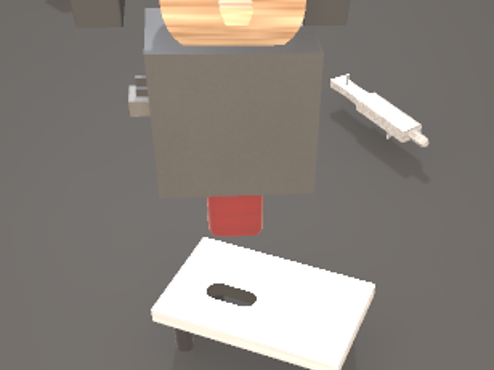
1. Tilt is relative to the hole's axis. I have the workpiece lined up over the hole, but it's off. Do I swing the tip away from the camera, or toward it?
Away from the camera.
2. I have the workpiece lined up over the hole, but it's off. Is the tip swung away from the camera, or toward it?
Toward the camera.
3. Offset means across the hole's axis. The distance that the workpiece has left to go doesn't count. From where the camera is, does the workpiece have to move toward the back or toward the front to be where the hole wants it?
front
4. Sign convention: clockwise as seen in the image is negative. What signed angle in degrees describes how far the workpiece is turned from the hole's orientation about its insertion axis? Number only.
28
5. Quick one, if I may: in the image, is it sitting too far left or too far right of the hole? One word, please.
right
